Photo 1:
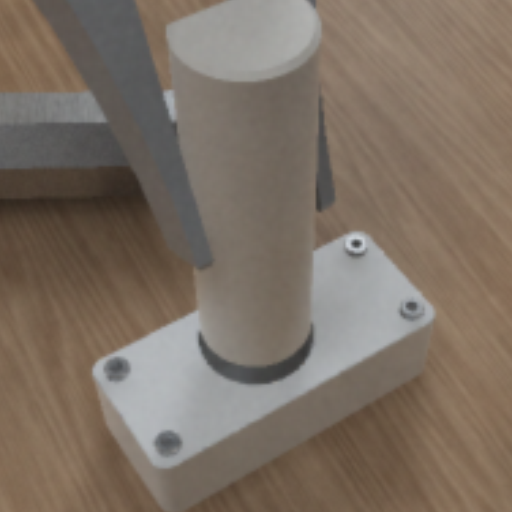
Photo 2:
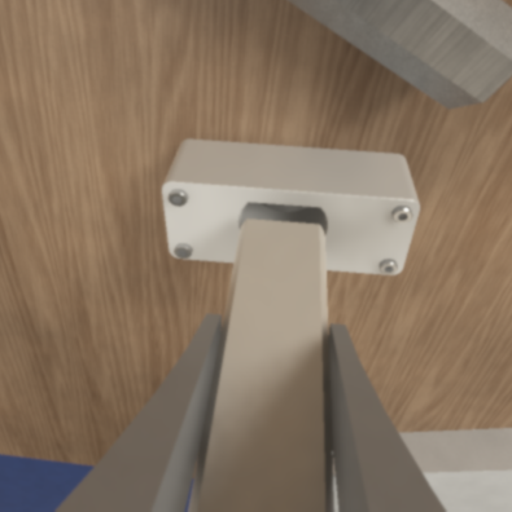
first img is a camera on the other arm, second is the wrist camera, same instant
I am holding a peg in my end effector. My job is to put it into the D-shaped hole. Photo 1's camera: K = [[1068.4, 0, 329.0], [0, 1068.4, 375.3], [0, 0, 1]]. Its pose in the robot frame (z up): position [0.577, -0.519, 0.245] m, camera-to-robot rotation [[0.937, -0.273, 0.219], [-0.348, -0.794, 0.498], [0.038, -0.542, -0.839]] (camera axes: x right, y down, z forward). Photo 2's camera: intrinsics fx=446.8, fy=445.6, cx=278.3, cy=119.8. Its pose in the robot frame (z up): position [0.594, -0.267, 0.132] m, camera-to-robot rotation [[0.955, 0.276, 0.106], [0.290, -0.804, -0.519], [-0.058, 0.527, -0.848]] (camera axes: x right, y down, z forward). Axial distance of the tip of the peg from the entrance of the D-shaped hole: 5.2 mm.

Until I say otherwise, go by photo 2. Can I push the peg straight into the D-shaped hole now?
Yes. It's lined up and straight, so slide it straight in.
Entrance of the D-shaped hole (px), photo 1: [255, 334]
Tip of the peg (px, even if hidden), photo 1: [255, 322]
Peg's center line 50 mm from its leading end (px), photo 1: [250, 182]
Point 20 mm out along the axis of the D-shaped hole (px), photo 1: [254, 286]
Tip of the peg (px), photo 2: [282, 236]
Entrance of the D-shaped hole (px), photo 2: [282, 224]
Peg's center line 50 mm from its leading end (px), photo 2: [269, 401]
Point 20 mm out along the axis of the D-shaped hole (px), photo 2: [279, 274]
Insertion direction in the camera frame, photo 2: [0.06, -0.53, 0.85]
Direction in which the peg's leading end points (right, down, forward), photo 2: [0.06, -0.53, 0.85]
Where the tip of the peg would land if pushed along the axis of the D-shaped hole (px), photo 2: [283, 224]
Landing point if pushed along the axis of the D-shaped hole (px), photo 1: [256, 334]
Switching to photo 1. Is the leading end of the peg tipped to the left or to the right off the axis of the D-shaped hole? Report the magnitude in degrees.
0 degrees
